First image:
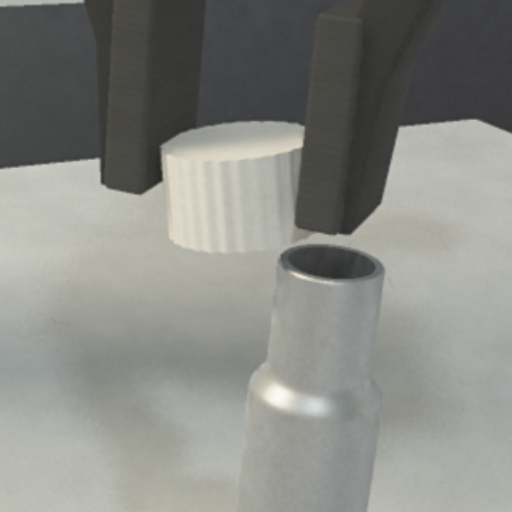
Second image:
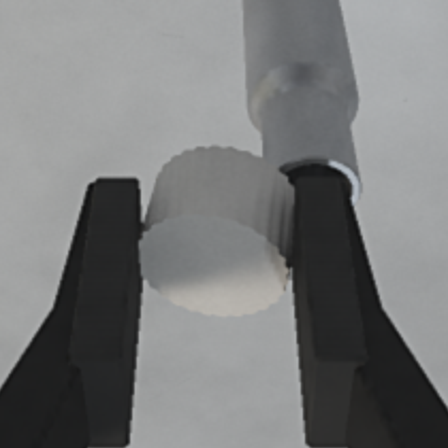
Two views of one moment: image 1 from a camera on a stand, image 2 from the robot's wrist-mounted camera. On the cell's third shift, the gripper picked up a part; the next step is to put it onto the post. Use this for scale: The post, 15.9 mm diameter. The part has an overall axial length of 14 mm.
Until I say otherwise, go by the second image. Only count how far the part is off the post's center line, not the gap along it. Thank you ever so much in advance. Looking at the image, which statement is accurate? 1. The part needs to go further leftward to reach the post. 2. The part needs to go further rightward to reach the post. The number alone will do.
2
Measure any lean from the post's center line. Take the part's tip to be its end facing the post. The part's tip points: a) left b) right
b
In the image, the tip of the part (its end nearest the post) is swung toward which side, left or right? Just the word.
right
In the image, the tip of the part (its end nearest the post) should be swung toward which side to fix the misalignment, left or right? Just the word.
left
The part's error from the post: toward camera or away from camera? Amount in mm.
Toward camera, 2.1 mm.
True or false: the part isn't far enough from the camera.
True
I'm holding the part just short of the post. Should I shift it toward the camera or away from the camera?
I should shift it away from the camera.
